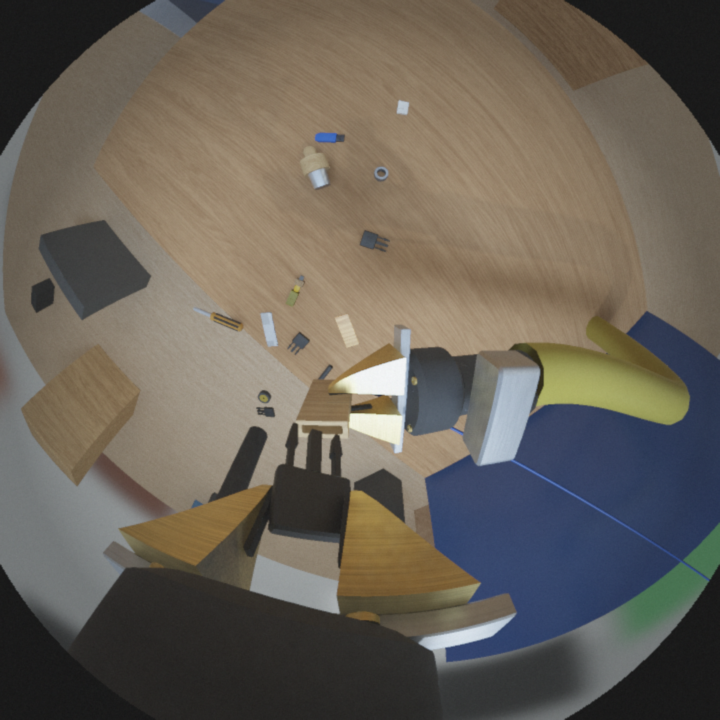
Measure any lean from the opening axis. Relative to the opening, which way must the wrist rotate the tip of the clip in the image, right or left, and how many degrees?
Right, 9 degrees

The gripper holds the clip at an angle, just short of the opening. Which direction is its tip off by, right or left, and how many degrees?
Left, 9 degrees

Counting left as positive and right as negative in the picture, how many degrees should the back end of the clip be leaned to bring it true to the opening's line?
9°

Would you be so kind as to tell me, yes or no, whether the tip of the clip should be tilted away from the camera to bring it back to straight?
Yes

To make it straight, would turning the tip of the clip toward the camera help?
No

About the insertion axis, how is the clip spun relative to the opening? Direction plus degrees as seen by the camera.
CW 27°

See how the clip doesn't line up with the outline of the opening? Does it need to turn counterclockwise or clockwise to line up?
counterclockwise

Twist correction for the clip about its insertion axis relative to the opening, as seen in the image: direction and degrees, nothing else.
counterclockwise 27°

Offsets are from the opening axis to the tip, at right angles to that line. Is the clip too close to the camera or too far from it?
Too close

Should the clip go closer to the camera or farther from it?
Farther

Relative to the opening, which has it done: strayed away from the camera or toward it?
toward

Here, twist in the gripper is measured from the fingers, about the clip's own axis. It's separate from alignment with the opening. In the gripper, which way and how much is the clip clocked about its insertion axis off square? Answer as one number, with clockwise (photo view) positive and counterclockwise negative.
28°

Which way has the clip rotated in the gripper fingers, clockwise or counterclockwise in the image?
Clockwise

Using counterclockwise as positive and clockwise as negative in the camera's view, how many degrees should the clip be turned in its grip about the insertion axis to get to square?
+28°
